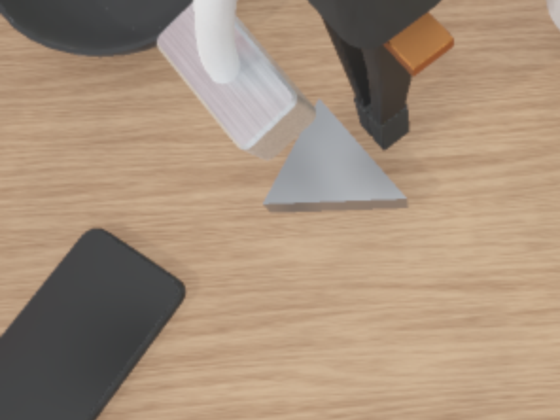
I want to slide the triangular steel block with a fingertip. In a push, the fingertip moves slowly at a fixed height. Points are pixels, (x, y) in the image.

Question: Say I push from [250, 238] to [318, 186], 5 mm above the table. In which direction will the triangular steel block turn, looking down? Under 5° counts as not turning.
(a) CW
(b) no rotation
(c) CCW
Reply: a
